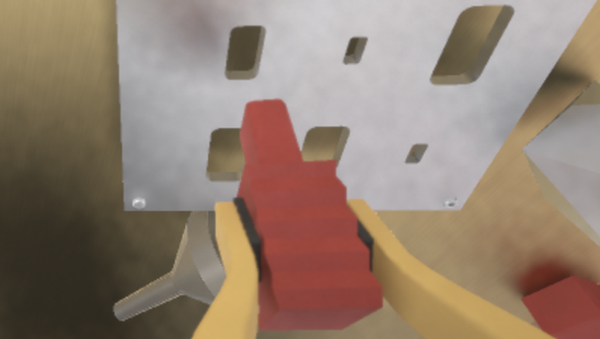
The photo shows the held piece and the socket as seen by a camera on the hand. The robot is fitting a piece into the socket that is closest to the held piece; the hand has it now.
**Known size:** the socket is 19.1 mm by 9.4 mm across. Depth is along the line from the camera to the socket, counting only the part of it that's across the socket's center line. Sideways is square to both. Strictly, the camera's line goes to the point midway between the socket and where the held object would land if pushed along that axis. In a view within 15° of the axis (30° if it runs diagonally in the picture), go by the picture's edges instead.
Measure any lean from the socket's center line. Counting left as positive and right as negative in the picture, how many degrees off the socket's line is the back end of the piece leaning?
5°

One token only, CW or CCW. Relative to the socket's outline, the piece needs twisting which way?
CW

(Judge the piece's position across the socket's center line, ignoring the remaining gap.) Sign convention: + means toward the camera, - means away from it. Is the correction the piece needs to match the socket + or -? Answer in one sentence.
The correction is +.

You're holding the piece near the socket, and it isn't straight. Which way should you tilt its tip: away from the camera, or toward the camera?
away

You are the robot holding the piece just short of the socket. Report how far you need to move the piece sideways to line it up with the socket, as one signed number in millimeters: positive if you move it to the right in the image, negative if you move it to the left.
+2 mm

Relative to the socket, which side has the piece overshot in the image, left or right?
Left
